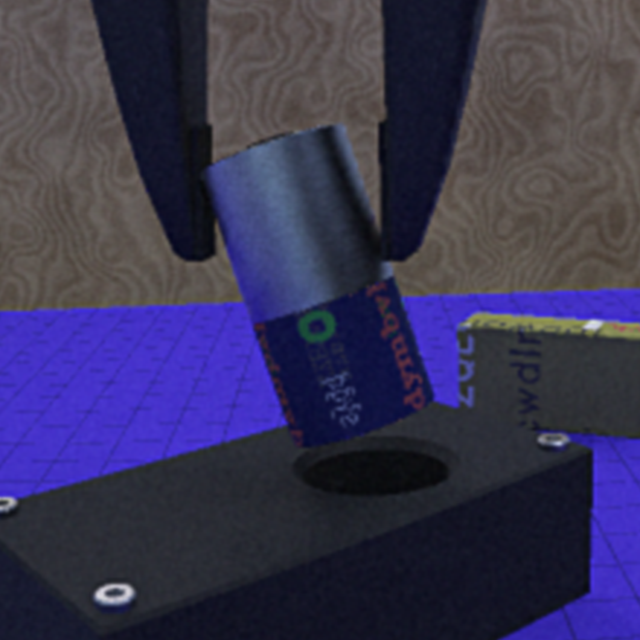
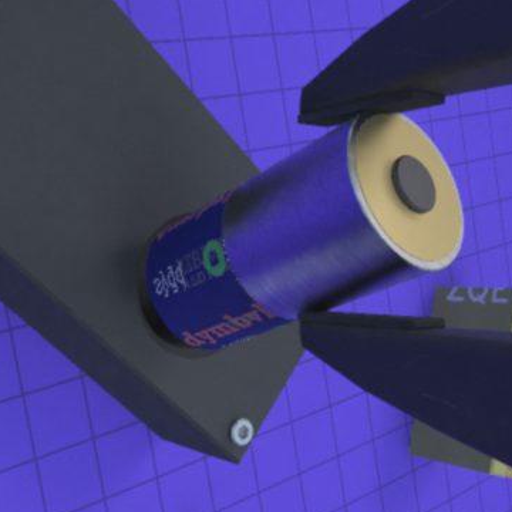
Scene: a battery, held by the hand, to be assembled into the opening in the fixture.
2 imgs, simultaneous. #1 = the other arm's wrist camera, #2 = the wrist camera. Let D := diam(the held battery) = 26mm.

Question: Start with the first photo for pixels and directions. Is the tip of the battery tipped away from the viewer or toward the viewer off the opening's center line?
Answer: toward

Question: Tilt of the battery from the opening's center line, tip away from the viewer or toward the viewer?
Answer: toward

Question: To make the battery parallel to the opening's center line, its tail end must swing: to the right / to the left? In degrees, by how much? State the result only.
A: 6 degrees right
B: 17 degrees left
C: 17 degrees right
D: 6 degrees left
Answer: C

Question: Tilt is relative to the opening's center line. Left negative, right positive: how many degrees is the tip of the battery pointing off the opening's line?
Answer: 17°

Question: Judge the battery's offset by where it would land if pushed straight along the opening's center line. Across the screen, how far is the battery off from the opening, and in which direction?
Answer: 2 mm to the left

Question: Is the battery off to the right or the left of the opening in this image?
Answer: The left

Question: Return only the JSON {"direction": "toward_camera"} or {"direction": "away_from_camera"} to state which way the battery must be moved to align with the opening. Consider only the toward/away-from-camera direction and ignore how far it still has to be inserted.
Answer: {"direction": "away_from_camera"}

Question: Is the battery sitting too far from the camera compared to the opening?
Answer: No
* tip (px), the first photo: (364, 421)
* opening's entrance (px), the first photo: (376, 463)
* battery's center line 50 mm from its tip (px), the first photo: (271, 146)
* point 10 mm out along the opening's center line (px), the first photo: (374, 411)
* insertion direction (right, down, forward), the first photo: [0.01, 0.97, 0.23]
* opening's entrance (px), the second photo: (196, 285)
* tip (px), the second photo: (199, 285)
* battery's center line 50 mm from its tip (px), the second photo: (410, 186)
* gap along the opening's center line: 10 mm
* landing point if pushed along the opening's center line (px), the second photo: (169, 284)
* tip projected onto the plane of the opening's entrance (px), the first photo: (367, 477)
